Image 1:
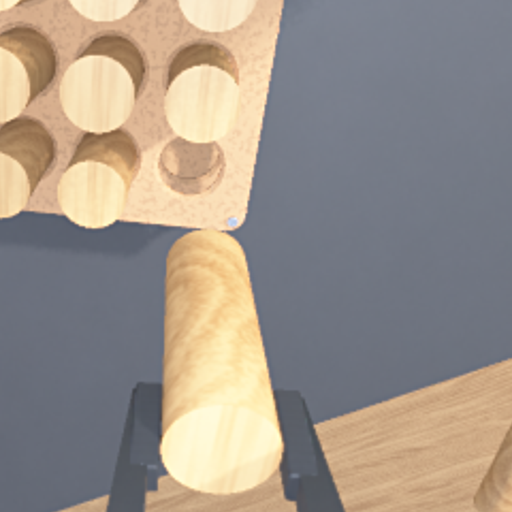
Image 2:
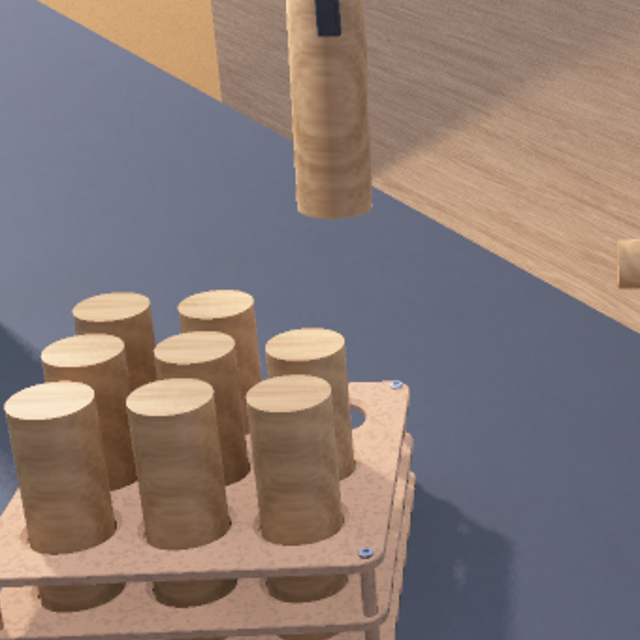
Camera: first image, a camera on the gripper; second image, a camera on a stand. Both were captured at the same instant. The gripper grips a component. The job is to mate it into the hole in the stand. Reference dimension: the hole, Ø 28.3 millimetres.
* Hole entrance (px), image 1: (189, 166)
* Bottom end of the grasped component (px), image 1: (205, 265)
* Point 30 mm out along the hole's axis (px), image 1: (189, 189)
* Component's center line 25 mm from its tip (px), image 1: (208, 303)
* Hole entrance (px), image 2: (329, 415)
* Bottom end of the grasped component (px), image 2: (335, 207)
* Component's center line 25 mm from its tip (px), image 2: (332, 141)
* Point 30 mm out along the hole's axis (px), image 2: (323, 345)
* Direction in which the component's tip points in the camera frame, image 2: [-0.04, 0.93, 0.37]
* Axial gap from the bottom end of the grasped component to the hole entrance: 83 mm
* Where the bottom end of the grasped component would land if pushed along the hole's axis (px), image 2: (351, 407)
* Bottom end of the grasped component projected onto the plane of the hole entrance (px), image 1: (201, 184)

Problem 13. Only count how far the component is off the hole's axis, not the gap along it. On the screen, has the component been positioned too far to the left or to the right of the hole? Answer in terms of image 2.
It has been positioned too far to the right.

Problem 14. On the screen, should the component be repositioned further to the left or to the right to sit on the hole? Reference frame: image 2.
It should be repositioned further to the left.

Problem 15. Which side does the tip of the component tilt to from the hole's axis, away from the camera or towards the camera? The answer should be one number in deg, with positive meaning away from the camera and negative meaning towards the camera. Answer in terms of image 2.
-0.9

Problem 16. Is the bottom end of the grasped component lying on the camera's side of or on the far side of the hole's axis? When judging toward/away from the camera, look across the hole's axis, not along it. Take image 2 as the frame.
Far side

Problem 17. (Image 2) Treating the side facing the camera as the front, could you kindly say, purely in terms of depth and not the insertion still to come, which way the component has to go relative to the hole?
Toward the front

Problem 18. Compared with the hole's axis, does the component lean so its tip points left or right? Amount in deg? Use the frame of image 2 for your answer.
2.0 degrees left
